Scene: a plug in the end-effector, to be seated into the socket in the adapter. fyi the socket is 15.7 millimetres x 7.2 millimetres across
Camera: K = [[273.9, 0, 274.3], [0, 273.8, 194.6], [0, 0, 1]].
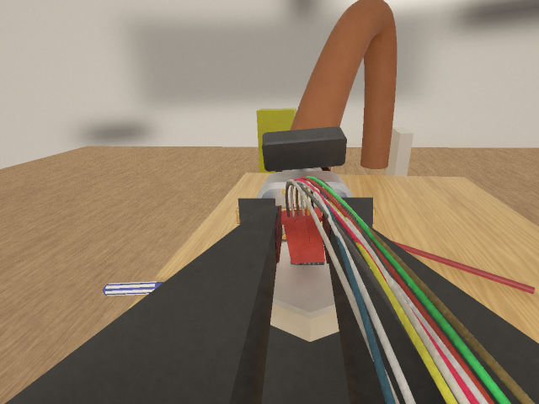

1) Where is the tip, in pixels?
(308, 258)
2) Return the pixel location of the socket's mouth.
(307, 259)
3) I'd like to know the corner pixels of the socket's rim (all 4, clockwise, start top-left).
(290, 253), (323, 254), (324, 265), (290, 264)
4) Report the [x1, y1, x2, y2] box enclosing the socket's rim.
[290, 253, 324, 265]
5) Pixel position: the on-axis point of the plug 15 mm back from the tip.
(303, 232)
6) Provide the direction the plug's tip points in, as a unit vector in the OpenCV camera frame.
[0.18, 0.84, 0.51]
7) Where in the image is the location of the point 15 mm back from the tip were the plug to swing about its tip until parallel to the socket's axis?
(308, 231)
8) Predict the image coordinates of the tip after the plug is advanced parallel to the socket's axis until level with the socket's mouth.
(307, 263)
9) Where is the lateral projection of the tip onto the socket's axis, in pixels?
(307, 254)
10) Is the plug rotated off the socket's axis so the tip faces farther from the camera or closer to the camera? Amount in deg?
1 degree farther
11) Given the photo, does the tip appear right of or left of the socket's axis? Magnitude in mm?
0.3 mm right
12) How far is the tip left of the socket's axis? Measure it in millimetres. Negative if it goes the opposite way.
-0.3
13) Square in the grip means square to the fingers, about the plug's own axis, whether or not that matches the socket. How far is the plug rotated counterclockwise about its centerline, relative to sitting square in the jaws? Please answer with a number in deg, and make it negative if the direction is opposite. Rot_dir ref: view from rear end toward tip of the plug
-1
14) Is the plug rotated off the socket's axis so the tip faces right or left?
Right
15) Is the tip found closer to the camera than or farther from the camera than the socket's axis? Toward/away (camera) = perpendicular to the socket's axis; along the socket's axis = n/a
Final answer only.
Closer
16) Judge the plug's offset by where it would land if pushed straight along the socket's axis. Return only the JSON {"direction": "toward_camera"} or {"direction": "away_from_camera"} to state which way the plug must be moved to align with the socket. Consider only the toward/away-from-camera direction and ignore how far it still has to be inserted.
{"direction": "away_from_camera"}
